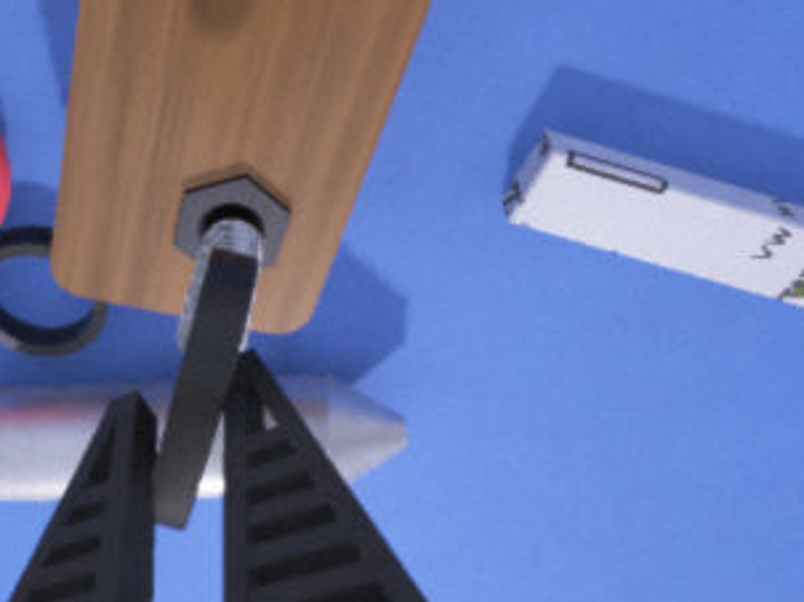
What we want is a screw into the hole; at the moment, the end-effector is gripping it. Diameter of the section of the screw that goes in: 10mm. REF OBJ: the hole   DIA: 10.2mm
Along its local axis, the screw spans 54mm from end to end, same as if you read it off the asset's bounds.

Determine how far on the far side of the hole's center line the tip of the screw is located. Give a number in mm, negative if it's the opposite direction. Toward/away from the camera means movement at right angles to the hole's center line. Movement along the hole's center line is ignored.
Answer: -8.9
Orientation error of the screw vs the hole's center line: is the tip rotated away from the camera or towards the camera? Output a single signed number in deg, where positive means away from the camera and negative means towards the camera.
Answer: 7.3
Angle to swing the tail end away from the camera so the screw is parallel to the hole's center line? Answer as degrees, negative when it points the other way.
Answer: 7.3
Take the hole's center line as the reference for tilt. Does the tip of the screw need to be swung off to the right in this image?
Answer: No.
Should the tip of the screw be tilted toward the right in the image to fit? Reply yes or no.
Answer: no
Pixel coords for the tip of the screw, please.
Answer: [233, 246]
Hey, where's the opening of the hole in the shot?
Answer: [231, 231]
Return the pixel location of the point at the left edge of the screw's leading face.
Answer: [203, 243]
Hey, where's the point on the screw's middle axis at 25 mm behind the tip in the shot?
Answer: [213, 329]
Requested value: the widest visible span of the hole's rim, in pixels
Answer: 57
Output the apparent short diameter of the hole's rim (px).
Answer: 47
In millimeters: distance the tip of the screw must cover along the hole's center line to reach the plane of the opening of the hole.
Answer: 17.0 mm
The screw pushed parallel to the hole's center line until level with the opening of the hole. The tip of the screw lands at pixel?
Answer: [237, 188]
